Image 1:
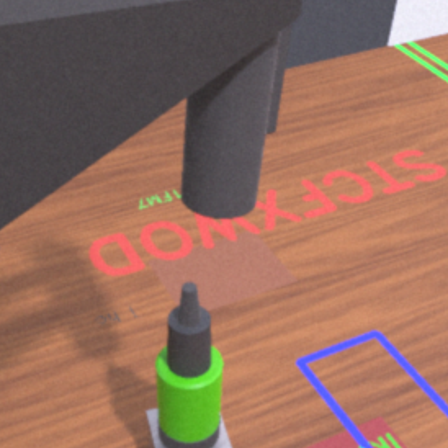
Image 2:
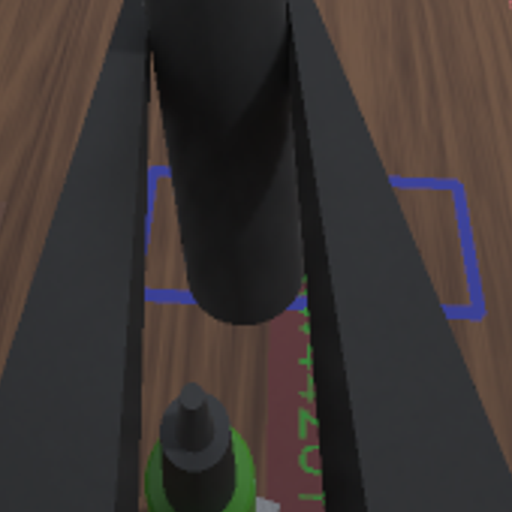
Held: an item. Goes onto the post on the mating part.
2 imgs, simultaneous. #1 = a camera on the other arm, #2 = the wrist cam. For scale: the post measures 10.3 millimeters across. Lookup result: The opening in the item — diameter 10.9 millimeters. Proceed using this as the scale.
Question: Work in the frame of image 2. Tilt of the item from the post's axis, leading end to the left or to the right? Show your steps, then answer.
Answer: Leading end at (245, 270)
30 mm back along its center line: (222, 65)
If it were straight, that would be at (240, 89)
The difference has a component of 16.0 px to the left
At about 10.49 px/mm, that's 16.0 / 10.49 = 1.5 mm
Its top leans asin(1.5 / 30) = 3° that way, so its leading end points to the right
Final answer: right
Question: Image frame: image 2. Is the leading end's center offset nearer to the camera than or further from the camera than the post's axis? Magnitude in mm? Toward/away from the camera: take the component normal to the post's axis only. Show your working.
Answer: Image 2: leading end at (245, 270), post at (192, 395)
Image 1: leading end at (218, 200), post at (189, 287)
Let g be the gap along the axis, d the offset away from image 2's camera, and s the offset to the right in image 2
s ≈ 7.2 mm
In image 2 it looks 10.8 mm out along the axis: 0.41 g + 0.91 d - 0.06 s = 10.8
In image 1 it looks 14.9 mm out along the axis: 0.74 g + 0.37 d - 0.56 s = 14.9
Solving: g = 25.1 mm, d = 1.1 mm
Final answer: further, 1.1 mm
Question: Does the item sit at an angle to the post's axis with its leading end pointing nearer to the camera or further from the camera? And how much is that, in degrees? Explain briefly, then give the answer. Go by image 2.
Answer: If it were straight, the item would be seen about 30° from end-on
It's seen about 36° from end-on
Its top leans 36 - 30 = 6° further from the camera, so its leading end points nearer to the camera
Final answer: nearer, 6°
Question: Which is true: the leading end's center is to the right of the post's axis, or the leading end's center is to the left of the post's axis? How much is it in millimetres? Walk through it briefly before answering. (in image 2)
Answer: Leading end at (245, 270), post at (192, 395)
Gap along the axis ≈ 24.8 mm
Pushed straight on, it lands at (248, 381)
Its miss has a component of 57.4 px to the right
Scale that way ≈ 7.99 px/mm
Offset = 57.4 / 7.99 = 7.2 mm
Final answer: right, 7.2 mm
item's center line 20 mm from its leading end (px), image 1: (229, 83)
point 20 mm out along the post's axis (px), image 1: (189, 204)
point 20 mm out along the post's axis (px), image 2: (183, 308)
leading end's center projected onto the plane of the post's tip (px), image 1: (214, 305)
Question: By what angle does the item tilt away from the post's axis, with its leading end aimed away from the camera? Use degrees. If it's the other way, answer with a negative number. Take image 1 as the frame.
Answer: -6
